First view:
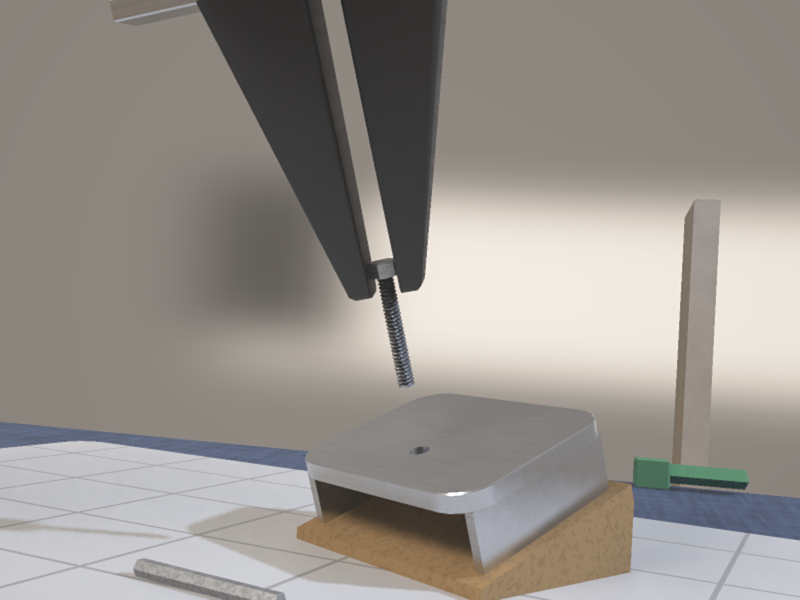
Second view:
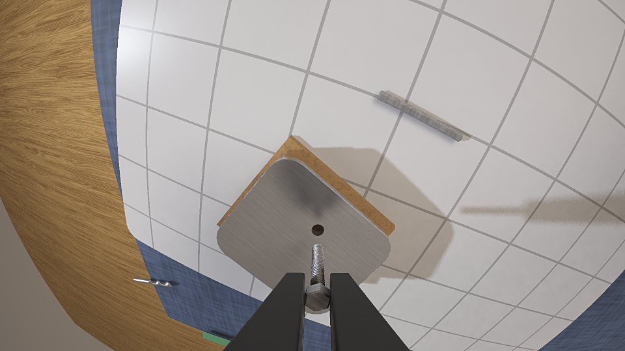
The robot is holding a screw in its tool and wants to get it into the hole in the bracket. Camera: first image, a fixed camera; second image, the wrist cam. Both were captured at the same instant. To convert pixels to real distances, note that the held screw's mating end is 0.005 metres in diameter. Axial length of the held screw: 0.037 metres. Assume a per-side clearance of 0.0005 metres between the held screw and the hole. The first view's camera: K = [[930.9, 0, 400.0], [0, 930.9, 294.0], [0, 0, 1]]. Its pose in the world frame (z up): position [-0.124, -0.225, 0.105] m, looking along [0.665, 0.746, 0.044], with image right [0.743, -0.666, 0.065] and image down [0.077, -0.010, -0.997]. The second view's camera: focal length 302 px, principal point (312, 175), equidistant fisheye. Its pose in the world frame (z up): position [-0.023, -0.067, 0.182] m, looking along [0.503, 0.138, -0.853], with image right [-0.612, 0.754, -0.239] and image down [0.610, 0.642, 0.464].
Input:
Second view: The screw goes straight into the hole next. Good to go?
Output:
Yes. It's lined up and straight, so guide it straight in.
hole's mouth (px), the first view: (419, 450)
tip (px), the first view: (406, 385)
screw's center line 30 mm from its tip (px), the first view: (386, 283)
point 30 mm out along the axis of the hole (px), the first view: (399, 351)
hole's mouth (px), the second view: (317, 230)
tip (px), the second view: (317, 248)
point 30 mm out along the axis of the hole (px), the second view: (317, 261)
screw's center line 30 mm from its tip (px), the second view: (317, 290)
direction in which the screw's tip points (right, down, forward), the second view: [0.02, -0.23, 0.97]
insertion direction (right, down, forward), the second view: [0.02, -0.23, 0.97]
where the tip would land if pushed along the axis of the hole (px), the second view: (317, 229)
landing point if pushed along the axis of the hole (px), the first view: (419, 450)
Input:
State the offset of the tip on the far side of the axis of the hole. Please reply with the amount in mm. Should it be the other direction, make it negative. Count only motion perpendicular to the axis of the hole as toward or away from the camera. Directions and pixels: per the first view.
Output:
-0.1
